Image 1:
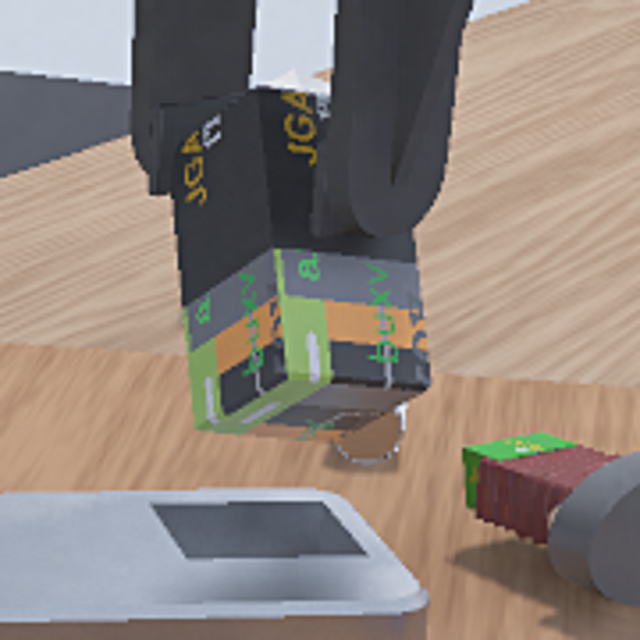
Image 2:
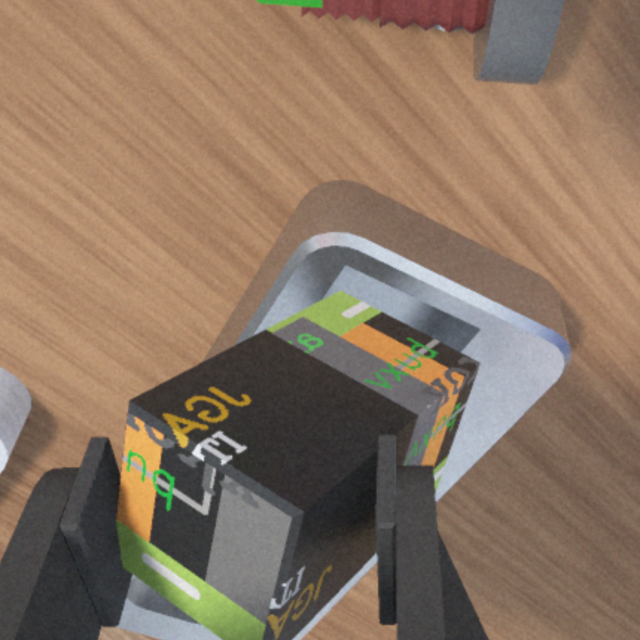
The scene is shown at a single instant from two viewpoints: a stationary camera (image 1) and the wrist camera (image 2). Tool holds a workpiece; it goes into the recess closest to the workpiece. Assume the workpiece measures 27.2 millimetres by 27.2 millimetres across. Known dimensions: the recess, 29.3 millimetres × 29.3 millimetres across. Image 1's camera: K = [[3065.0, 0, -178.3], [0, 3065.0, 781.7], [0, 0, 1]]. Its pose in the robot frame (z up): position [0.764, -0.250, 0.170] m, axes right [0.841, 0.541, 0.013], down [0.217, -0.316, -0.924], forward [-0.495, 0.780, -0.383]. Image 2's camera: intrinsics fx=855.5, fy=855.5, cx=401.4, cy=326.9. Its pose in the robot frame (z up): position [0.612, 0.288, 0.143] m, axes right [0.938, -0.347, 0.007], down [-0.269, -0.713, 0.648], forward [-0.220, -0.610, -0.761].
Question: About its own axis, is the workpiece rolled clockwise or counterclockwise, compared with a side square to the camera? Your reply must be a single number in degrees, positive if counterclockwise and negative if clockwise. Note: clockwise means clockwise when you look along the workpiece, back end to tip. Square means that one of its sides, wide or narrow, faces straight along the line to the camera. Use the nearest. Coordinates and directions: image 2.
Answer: 30
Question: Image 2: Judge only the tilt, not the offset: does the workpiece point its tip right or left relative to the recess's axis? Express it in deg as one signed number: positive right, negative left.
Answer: 31
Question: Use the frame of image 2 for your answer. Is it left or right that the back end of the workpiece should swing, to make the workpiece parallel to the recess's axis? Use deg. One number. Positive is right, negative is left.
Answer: 31
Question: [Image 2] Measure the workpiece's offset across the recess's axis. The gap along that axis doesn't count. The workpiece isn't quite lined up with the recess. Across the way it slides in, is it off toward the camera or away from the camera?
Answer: toward
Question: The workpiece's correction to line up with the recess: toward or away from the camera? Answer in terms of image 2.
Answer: Away
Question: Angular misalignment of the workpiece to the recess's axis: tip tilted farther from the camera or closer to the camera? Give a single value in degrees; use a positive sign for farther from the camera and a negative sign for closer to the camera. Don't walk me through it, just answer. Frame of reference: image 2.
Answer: 18
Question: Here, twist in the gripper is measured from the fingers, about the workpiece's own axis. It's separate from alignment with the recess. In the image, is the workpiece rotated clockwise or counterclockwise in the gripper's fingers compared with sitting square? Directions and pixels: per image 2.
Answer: clockwise
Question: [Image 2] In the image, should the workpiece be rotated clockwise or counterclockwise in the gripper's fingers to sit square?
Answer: counterclockwise
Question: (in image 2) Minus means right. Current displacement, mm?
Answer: -3 mm
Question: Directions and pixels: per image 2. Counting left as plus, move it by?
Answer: 3 mm
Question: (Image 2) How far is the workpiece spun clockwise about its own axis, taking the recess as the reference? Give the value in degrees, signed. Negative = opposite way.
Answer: -20
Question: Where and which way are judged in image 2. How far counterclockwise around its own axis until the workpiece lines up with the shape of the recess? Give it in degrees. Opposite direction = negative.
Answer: -20
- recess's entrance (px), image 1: [256, 529]
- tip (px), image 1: [312, 412]
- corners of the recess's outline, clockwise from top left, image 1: [149, 503], [322, 500], [369, 555], [186, 559]
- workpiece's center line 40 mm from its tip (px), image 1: [287, 178]
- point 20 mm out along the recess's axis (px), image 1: [265, 408]
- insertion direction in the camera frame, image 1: [-0.01, 0.92, 0.38]
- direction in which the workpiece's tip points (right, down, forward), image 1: [0.07, 0.98, -0.21]
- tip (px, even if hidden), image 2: [391, 390]
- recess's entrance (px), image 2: [375, 349]
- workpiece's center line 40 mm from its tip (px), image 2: [240, 505]
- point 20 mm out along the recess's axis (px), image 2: [374, 425]
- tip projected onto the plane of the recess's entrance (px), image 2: [391, 319]
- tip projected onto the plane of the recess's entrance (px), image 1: [303, 525]
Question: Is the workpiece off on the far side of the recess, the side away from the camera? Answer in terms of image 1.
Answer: Yes
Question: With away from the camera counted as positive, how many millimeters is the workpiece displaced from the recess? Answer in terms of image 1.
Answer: 3 mm
